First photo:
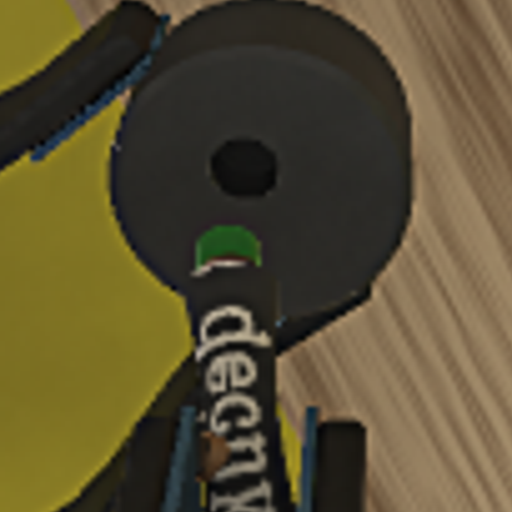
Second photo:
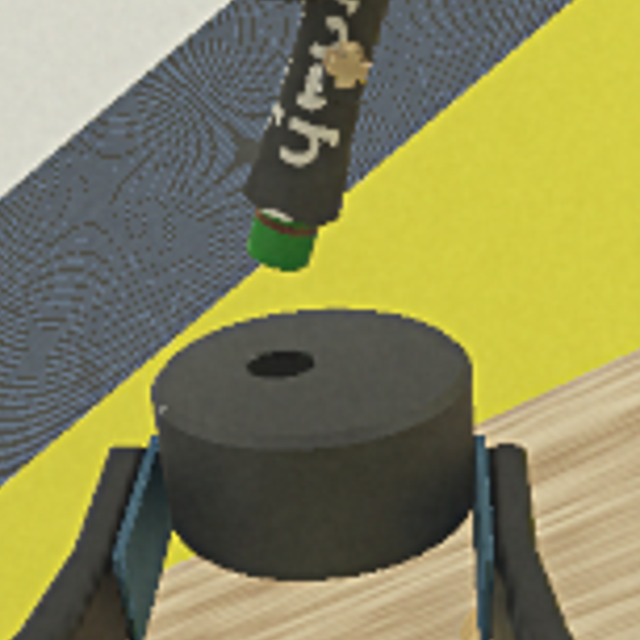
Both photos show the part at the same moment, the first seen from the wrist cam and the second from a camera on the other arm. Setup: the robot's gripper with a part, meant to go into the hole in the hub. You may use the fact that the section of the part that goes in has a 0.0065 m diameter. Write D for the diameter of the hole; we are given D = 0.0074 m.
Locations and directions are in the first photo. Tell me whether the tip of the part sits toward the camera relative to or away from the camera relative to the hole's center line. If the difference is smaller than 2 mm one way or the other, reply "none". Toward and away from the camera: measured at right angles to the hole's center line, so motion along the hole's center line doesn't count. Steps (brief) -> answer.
The first photo: leading end at (226,245), hole at (244,170)
The second photo: leading end at (277,255), hole at (281,362)
Let g be the gap along the axis, d the offset away from the first photo's camera, and s the offset to the right in the first photo
s ≈ -0.4 mm
In the first photo it looks 7.9 mm out along the axis: 0.45 g + 0.89 d = 7.9
In the second photo it looks 10.7 mm out along the axis: 0.92 g - 0.35 d + 0.19 s = 10.7
Solving: g = 12.7 mm, d = 2.5 mm
Answer: Away

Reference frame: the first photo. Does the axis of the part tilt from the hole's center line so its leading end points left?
Yes

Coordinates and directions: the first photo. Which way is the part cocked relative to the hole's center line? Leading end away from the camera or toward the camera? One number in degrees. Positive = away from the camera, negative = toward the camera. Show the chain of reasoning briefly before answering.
Leading end at (226,245)
30 mm back along its center line: (249,492)
If it were straight, that would be at (194,416)
The difference has a component of 78.8 px away from the camera
At about 8.86 px/mm, that's 78.8 / 8.86 = 8.9 mm
Its rear end leans asin(8.9 / 30) = 17° that way, so its leading end points toward the camera
Answer: -17

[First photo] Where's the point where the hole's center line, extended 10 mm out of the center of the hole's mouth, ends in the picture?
(236,213)

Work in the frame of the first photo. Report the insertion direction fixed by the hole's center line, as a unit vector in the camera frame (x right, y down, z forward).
[0.01, -0.58, 0.82]

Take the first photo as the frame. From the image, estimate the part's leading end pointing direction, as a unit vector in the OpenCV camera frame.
[-0.13, -0.81, 0.57]

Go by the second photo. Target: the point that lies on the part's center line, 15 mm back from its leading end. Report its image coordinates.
(315,115)

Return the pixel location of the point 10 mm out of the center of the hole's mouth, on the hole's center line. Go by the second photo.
(271,273)

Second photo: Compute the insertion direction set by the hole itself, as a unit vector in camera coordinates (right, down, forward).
[0.04, 0.88, 0.47]

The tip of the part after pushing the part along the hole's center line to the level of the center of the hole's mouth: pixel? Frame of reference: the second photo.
(289,370)

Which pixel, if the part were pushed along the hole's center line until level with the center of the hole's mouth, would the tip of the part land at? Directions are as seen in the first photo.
(237,189)
